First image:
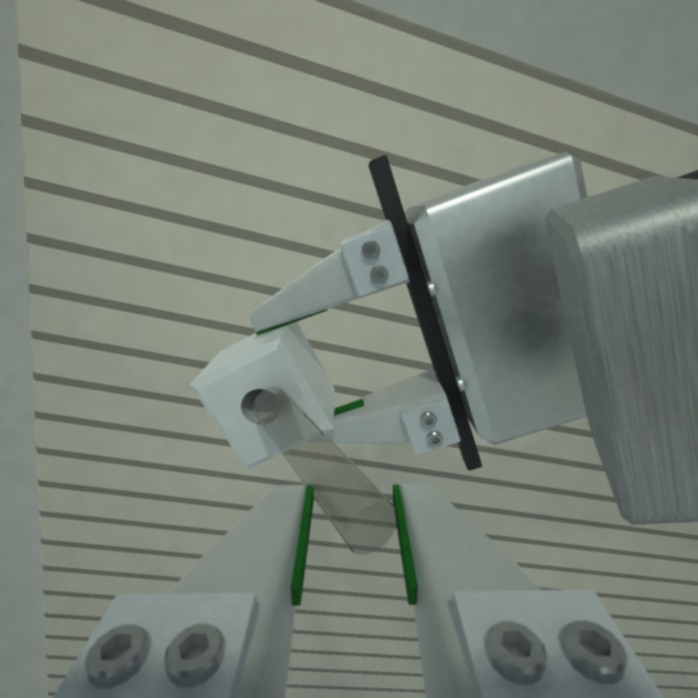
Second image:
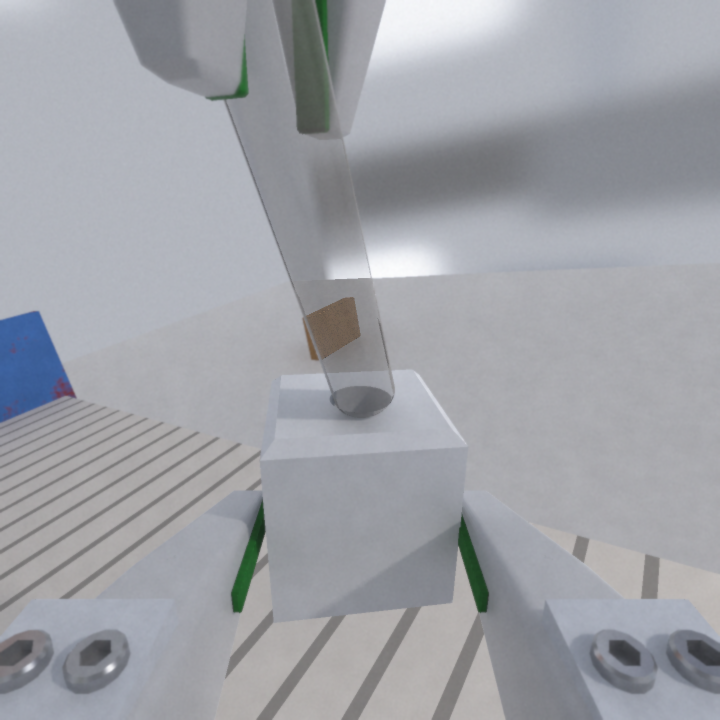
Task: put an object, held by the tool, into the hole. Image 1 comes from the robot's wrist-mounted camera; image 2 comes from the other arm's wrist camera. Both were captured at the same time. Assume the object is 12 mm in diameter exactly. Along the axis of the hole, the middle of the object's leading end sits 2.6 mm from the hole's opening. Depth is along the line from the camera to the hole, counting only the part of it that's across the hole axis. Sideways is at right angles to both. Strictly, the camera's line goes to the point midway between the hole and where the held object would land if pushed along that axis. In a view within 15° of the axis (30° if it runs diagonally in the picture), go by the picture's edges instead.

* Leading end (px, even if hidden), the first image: x=270, y=403
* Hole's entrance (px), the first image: x=260, y=407
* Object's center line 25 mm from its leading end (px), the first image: x=300, y=440
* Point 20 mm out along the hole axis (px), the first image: x=248, y=436
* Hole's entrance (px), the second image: x=360, y=398
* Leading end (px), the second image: x=365, y=395
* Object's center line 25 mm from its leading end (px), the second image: x=335, y=292
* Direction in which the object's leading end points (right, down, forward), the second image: [0.19, 0.69, 0.70]
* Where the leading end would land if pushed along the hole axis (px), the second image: x=365, y=407
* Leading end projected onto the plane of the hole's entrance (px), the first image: x=271, y=400
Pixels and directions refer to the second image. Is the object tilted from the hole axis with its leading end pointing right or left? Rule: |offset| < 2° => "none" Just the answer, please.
Right
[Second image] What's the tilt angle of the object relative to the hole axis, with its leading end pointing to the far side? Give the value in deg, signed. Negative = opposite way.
25.3
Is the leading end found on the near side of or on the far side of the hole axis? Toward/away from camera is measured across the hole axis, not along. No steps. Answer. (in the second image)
Near side
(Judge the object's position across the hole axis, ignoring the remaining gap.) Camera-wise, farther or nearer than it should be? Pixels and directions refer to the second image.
Nearer
